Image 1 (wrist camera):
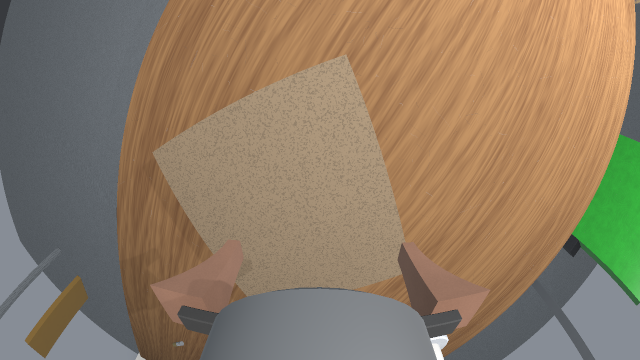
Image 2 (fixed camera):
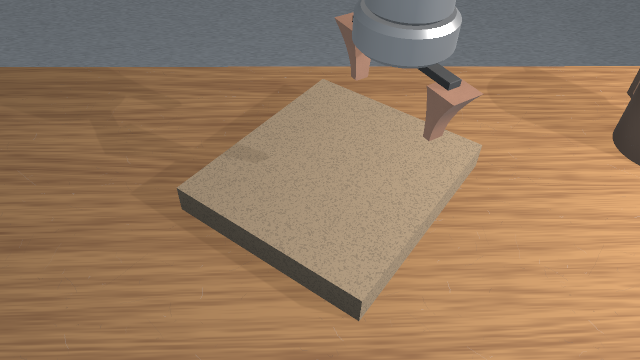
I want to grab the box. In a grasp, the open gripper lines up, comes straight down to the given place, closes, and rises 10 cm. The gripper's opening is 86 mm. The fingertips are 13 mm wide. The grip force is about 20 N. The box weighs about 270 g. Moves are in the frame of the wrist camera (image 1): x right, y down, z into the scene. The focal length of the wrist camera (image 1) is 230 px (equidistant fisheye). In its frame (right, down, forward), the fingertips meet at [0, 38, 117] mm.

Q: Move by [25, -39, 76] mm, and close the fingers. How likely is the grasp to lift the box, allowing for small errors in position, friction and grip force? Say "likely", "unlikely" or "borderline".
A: unlikely

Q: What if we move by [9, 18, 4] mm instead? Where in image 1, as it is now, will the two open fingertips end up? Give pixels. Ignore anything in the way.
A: [262, 277] and [409, 276]

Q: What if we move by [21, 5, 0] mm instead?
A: [279, 259] and [432, 256]

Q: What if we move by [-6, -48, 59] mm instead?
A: [258, 167] and [368, 168]

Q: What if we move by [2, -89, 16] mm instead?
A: [255, 97] and [393, 98]

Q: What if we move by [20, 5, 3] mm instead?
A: [278, 258] and [427, 255]

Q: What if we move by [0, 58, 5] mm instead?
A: [253, 328] and [387, 330]

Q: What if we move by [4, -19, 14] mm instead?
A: [254, 211] and [399, 212]
